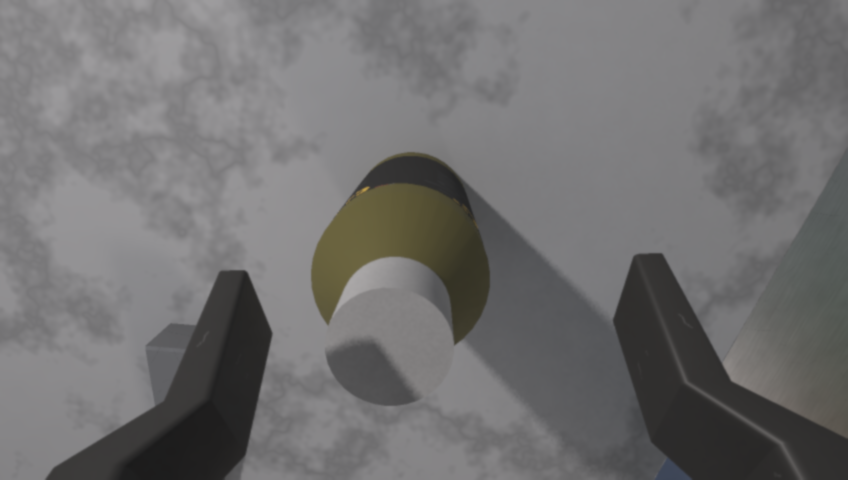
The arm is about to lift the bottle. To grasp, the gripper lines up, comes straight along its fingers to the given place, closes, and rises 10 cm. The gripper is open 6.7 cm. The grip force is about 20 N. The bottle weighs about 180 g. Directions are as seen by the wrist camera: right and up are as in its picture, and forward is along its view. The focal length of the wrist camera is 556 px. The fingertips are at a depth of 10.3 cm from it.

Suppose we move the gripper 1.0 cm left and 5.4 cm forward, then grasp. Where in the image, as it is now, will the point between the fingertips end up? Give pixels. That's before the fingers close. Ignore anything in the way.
(398, 278)

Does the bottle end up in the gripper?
Yes.

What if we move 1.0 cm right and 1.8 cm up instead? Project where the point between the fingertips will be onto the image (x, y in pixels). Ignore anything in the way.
(494, 199)

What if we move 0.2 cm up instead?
(440, 288)

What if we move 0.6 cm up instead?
(440, 264)

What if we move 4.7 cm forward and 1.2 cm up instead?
(435, 233)

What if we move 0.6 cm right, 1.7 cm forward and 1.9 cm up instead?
(465, 199)

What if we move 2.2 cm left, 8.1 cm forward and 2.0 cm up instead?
(365, 213)
